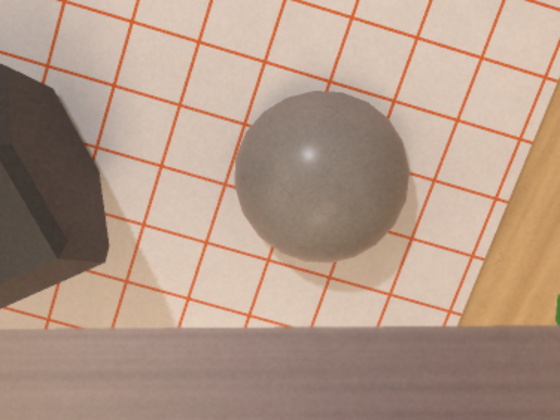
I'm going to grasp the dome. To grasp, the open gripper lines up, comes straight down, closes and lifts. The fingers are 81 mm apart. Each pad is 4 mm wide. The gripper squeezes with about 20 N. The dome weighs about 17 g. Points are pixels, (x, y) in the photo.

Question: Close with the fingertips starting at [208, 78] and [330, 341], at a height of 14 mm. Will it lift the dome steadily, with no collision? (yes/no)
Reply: no
